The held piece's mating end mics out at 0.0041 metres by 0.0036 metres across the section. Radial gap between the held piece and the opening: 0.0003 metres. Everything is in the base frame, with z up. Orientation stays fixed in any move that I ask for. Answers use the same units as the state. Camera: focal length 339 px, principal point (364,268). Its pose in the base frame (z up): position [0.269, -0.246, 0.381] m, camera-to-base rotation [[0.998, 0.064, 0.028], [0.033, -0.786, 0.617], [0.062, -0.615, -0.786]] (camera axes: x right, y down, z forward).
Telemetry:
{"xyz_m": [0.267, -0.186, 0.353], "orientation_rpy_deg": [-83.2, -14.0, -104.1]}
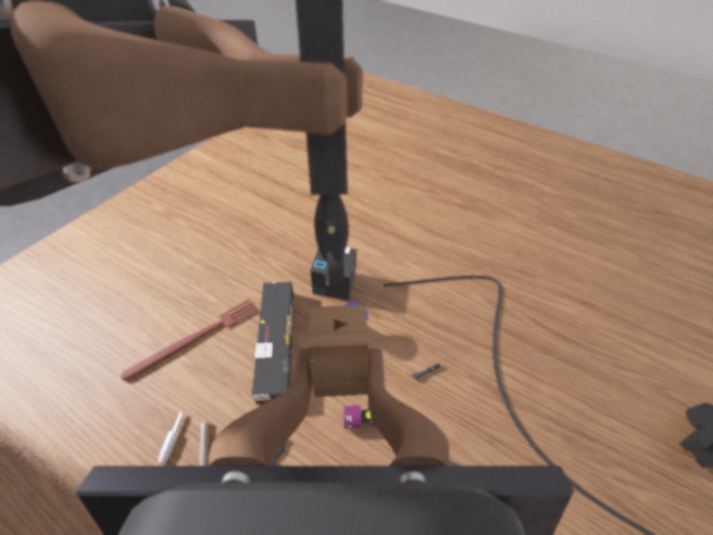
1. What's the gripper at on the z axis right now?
0.353 m
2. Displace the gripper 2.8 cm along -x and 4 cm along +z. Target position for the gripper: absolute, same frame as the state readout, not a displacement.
[0.239, -0.186, 0.393]
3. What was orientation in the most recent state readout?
[-83.2, -14.0, -104.1]
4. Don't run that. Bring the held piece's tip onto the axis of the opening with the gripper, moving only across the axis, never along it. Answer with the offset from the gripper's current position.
[-0.001, 0.009, -0.002]
